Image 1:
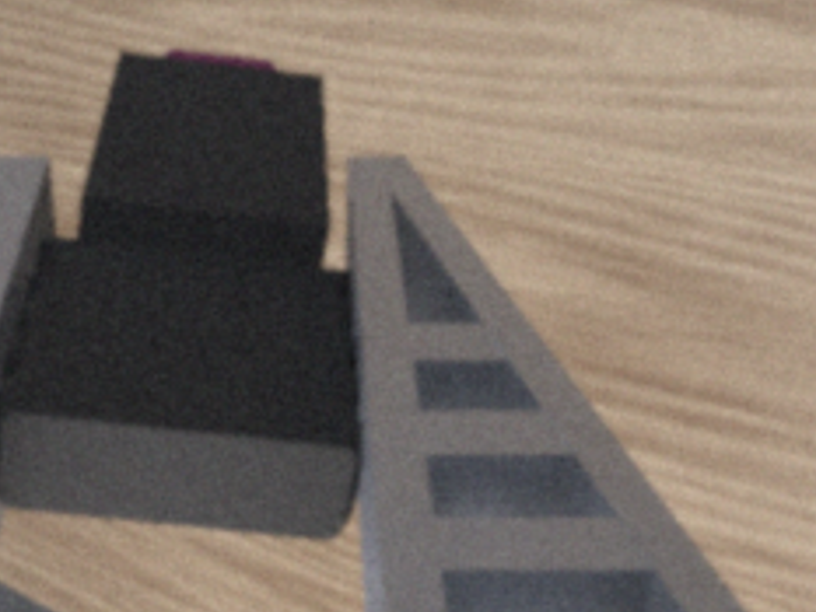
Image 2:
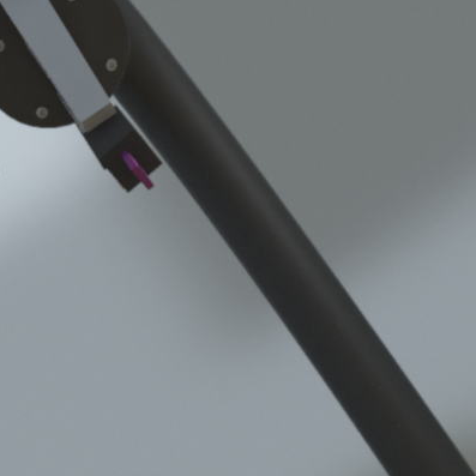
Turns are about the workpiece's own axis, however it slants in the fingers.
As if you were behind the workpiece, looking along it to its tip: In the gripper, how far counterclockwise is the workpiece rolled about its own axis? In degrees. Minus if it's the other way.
-8

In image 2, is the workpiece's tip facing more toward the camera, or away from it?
Toward

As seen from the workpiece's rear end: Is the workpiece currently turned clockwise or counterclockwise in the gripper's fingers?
Clockwise

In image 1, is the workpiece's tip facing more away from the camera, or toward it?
Away
